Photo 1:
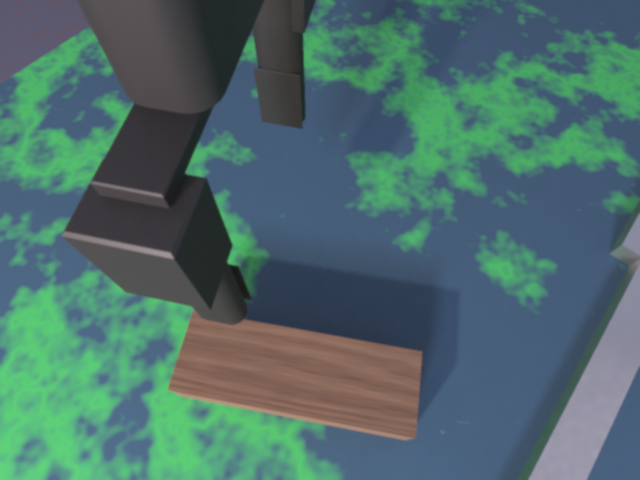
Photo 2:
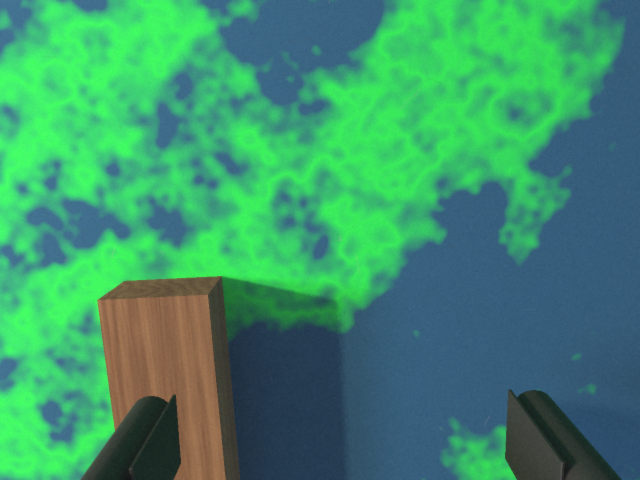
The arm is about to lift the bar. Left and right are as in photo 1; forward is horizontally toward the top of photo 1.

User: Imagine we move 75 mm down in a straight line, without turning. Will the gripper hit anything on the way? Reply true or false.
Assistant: true
